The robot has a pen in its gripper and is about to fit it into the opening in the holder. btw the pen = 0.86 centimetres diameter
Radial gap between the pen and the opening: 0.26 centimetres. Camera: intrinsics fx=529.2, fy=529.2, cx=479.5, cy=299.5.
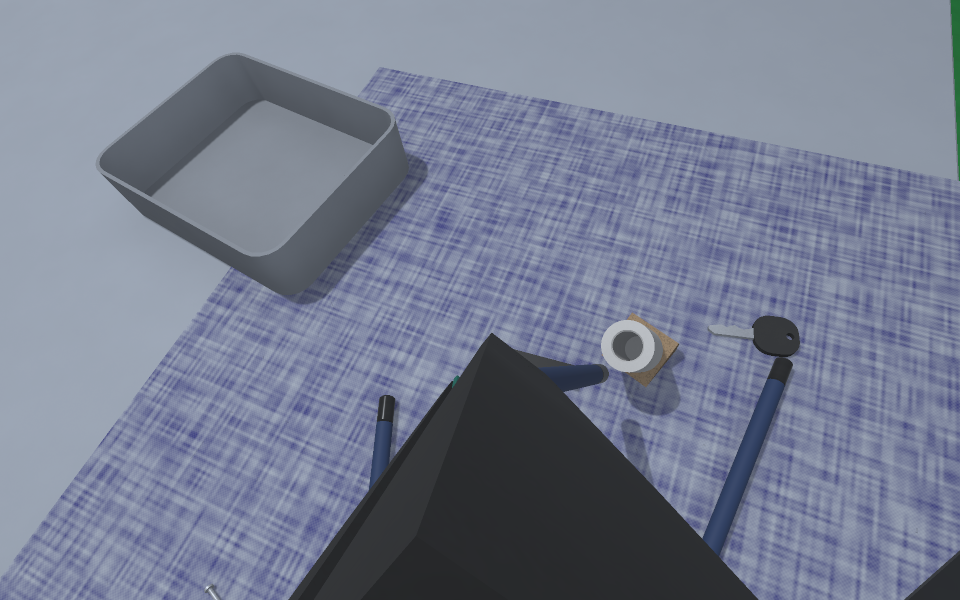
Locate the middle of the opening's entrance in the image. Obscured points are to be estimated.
[627, 345]
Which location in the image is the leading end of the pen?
[599, 373]
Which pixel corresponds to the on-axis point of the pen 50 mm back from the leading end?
[572, 377]
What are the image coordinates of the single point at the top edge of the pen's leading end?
[599, 366]
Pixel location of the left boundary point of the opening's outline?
[612, 346]
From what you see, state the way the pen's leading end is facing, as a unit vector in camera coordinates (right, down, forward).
[0.40, 0.10, 0.91]
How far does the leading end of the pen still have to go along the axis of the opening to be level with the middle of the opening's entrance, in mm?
Hard to tell from nearly end-on: probably 0 to 24 mm. A look from the side would settle it.
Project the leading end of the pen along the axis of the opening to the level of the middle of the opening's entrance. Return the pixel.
[604, 373]
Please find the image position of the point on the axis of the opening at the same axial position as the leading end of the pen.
[623, 344]
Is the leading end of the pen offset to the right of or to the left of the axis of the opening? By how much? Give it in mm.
Left, 10.7 mm
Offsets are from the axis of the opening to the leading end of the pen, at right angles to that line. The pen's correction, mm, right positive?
10.7 mm
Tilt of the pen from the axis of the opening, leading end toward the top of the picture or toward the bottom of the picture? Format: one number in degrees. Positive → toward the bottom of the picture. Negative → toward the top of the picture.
-1.5
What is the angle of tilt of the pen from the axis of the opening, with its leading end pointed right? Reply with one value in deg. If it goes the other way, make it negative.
-0.2
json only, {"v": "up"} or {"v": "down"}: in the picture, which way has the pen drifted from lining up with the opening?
{"v": "down"}
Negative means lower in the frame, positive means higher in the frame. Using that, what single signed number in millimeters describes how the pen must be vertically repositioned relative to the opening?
+12.6 mm
